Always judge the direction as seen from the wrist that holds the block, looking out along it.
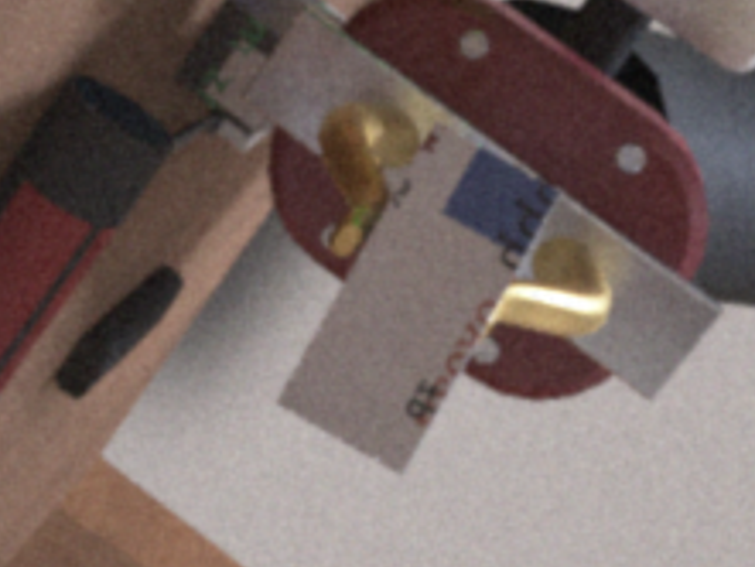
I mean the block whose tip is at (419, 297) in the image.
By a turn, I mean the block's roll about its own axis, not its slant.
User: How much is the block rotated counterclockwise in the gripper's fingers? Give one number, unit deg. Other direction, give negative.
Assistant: -7

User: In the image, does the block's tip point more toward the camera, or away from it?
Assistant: toward
